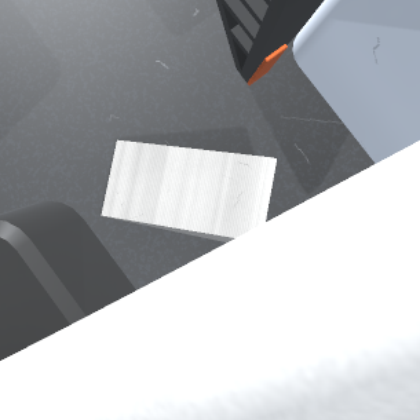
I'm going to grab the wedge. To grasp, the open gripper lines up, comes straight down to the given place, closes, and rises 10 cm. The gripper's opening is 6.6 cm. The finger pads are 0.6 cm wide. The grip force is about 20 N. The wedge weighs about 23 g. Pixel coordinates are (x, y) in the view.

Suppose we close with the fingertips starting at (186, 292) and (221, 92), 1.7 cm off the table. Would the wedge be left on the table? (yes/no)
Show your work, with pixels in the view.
Way in: clear.
The fingers overlap it by 0.9 cm from their tips.
Width at the pads: 2.5 cm
Once gripped, the pads press on it head-on.
Weight: about 23 g
Center of mass: (204, 194), 0.1 cm horizontally from the middle of where it's gripped
The pads can hold that.
Answer: no
